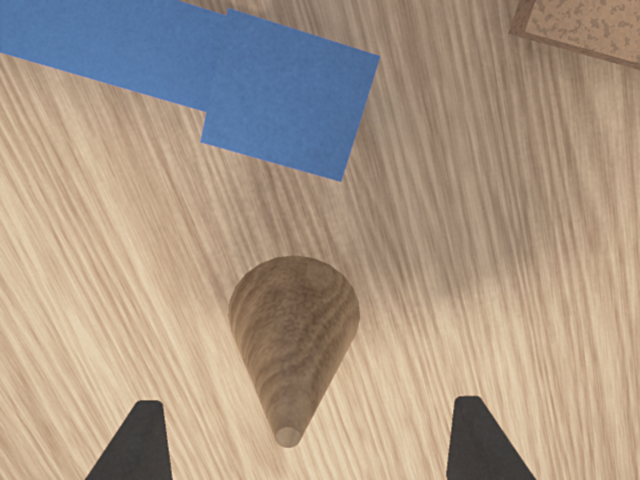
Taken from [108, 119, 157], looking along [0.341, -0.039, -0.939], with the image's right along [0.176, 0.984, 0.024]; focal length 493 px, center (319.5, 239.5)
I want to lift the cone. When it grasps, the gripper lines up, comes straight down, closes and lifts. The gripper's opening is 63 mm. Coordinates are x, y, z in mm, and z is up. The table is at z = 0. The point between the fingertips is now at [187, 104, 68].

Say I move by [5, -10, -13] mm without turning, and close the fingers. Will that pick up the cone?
Yes

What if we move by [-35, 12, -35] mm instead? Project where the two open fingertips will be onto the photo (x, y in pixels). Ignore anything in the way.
[211, 233] and [448, 232]
